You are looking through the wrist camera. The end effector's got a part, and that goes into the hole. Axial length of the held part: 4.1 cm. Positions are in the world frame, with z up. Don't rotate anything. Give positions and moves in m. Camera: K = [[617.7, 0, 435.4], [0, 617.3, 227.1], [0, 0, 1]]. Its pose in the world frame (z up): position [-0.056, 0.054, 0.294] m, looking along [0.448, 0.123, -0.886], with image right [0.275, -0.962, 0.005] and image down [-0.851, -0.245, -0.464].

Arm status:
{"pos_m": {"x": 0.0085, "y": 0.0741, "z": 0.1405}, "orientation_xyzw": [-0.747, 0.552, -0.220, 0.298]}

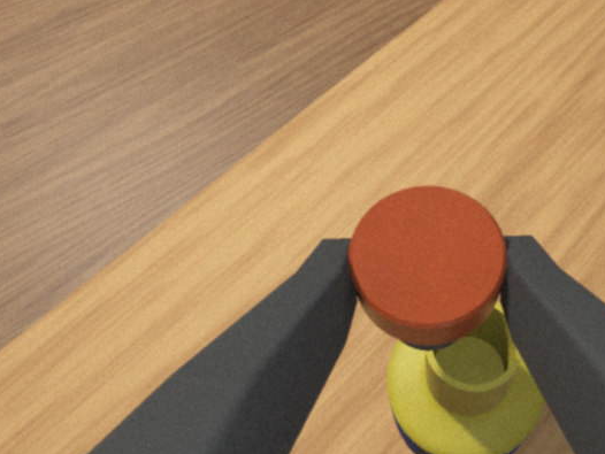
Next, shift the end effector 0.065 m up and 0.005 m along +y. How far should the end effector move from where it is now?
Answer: {"x": 0.0000, "y": 0.0050, "z": 0.0650}

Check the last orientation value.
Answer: [-0.747, 0.552, -0.220, 0.298]
